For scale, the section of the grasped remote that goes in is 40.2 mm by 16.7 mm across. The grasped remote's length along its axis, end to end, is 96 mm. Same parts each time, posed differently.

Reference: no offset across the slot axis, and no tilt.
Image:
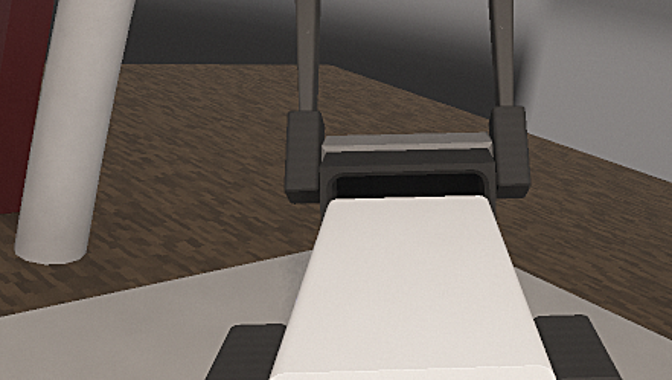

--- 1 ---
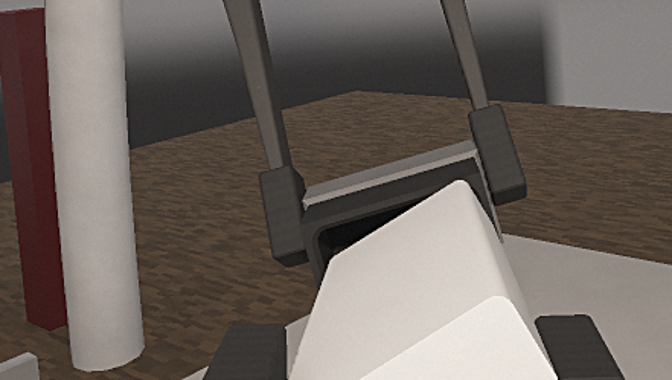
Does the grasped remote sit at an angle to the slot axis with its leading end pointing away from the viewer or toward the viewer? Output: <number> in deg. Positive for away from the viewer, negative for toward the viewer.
+3

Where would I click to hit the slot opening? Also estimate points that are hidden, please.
(403, 244)

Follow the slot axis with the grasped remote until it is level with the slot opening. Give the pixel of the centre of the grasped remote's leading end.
(411, 242)

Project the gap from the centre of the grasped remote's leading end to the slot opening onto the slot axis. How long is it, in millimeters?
4.4 mm

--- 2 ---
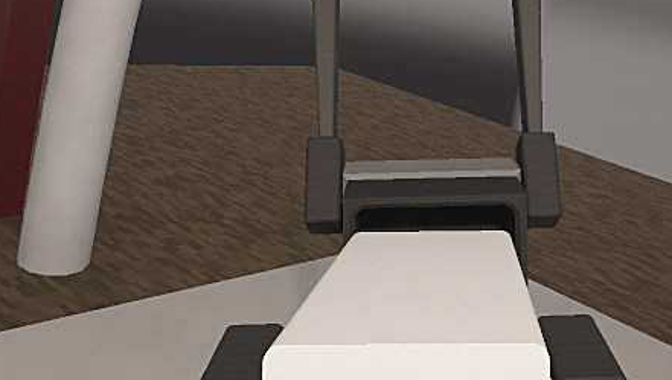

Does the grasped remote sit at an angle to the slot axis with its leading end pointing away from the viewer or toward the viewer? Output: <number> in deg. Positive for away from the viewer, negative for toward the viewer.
+7

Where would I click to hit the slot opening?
(435, 242)

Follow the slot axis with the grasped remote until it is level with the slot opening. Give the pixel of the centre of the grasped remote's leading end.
(429, 253)

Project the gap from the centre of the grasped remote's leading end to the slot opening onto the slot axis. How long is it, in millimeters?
9.8 mm

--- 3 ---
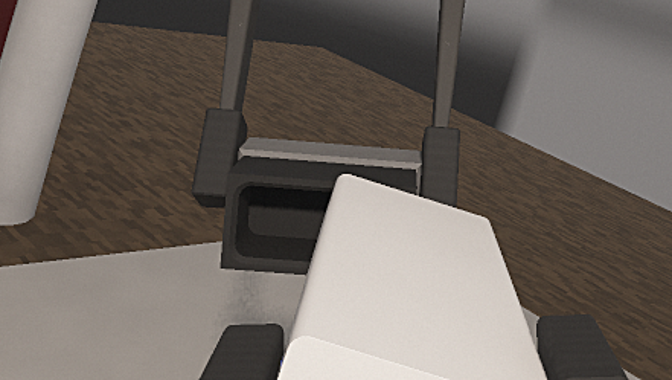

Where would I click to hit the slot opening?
(318, 228)

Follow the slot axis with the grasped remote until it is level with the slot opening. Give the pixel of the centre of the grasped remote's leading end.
(406, 222)

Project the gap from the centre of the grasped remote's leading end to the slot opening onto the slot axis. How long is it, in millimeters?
4.3 mm

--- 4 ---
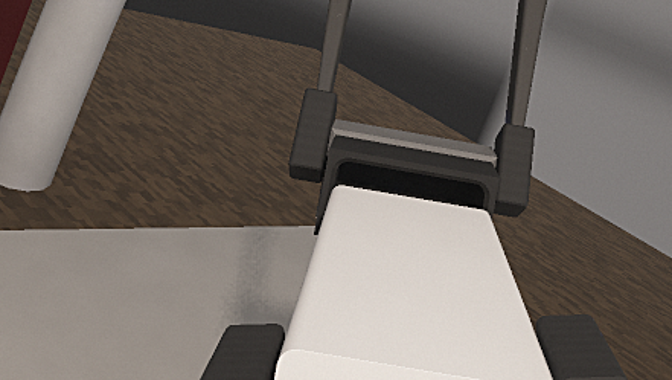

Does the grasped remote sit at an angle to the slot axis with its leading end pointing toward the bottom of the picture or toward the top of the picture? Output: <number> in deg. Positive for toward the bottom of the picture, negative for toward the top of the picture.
0

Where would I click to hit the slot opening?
(407, 206)

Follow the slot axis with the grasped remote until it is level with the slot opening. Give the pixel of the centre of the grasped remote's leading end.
(406, 205)

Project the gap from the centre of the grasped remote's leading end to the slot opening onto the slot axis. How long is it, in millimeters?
Unclear from nearly end-on: roughly 2 to 28 mm. A side view would settle it.
